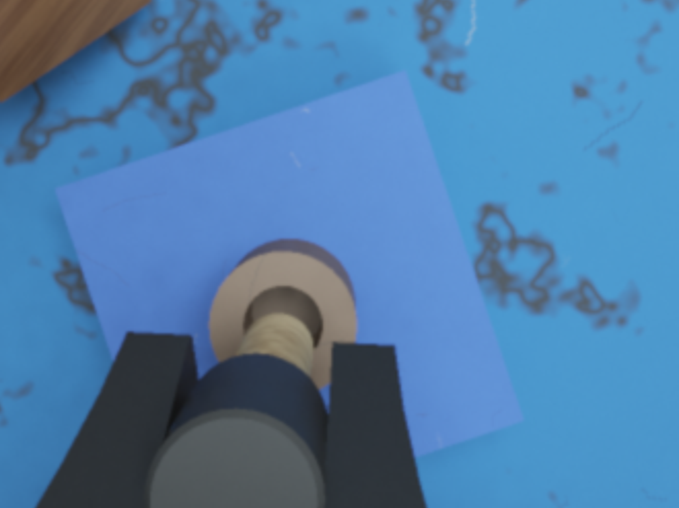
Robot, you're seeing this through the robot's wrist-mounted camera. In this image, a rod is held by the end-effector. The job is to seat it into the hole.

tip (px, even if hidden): (278, 347)
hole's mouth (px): (283, 325)
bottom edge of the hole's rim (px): (283, 365)
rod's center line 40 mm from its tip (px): (237, 488)
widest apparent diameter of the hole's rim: 80 px
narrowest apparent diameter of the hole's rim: 79 px
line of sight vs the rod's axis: 15°
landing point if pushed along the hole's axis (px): (282, 332)
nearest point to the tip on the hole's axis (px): (278, 340)
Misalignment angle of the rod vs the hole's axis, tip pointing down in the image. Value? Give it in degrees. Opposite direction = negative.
0
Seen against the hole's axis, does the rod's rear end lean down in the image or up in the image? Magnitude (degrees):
0°
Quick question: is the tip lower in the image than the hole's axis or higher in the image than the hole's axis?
lower
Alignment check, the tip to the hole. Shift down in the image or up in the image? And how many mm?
up, 0.8 mm
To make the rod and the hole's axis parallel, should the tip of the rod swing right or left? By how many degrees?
0°
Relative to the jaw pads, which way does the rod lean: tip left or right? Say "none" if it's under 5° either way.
none
